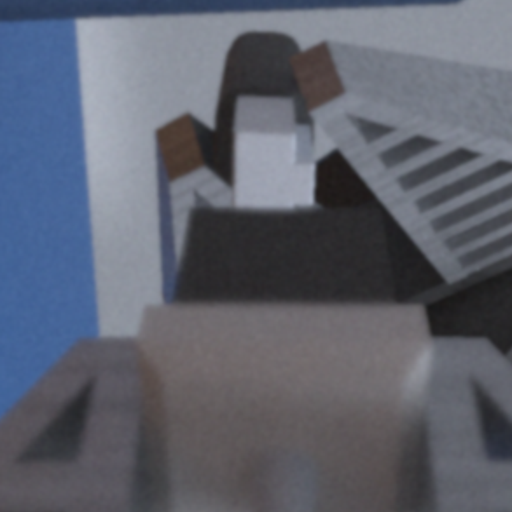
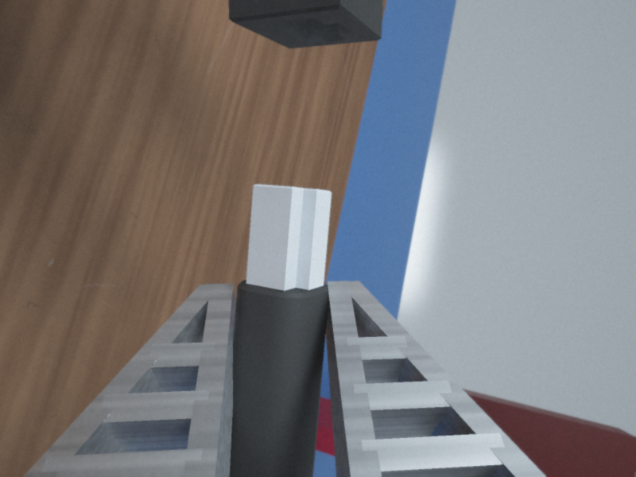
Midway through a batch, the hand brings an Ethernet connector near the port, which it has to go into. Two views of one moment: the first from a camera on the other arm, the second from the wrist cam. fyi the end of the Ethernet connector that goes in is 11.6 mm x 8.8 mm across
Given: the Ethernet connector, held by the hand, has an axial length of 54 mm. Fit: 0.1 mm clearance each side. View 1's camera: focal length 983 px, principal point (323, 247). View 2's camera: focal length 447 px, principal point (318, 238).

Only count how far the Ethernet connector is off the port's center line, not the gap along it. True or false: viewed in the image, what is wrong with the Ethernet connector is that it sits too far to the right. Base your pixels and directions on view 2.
False

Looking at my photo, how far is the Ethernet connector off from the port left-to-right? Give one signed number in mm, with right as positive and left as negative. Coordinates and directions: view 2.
-2.3 mm

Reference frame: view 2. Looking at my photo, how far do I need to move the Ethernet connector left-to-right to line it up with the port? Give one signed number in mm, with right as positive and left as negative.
+2.3 mm

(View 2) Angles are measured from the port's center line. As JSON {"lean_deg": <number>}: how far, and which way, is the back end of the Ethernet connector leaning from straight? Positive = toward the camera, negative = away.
{"lean_deg": 6}

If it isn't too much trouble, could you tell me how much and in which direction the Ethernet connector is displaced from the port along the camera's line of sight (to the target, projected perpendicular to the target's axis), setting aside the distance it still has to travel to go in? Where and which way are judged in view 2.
0.7 mm away from the camera

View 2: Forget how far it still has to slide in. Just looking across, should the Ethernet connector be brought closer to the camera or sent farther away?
closer

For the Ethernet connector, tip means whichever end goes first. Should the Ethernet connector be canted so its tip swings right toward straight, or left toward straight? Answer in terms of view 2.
Left
